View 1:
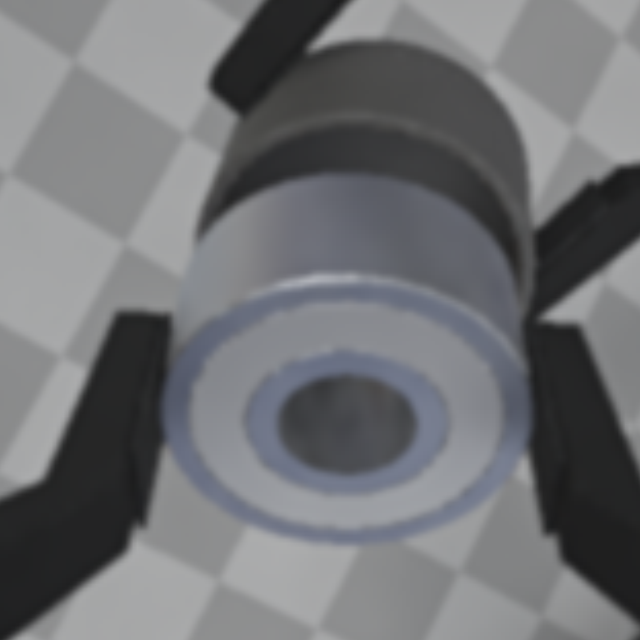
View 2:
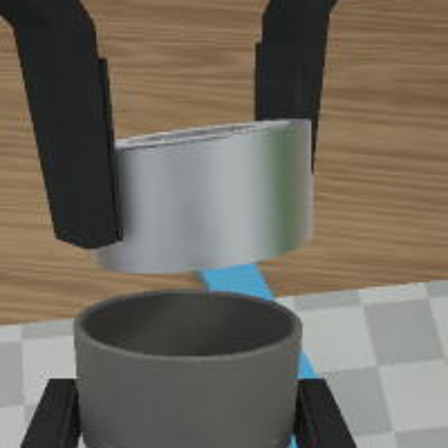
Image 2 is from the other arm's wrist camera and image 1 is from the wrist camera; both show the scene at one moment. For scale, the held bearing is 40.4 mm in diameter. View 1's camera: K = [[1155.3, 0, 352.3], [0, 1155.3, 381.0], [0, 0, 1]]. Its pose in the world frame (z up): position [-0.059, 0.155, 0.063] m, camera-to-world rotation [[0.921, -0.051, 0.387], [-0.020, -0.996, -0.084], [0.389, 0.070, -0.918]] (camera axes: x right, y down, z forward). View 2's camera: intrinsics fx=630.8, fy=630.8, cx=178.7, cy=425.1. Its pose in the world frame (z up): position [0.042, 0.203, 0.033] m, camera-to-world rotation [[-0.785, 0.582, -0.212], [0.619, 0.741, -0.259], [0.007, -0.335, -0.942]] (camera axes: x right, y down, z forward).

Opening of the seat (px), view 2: (187, 318)
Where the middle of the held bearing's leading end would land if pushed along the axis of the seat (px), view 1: (359, 253)

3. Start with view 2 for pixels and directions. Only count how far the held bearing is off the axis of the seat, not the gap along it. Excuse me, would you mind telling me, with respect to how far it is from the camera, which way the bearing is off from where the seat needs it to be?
Too near the camera

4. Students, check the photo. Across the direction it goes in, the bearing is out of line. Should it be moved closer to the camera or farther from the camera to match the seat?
Farther
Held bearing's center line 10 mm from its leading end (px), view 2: (195, 186)
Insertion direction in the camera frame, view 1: [0.09, -0.61, 0.78]
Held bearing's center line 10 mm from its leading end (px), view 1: (347, 374)
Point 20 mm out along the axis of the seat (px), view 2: (188, 212)
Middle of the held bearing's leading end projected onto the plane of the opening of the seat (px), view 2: (199, 321)
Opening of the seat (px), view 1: (361, 273)

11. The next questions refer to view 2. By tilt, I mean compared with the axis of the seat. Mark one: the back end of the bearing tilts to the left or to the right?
left

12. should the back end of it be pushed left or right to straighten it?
right
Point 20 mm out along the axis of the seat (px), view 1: (346, 365)
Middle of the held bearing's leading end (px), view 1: (348, 318)
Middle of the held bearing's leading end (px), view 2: (201, 243)
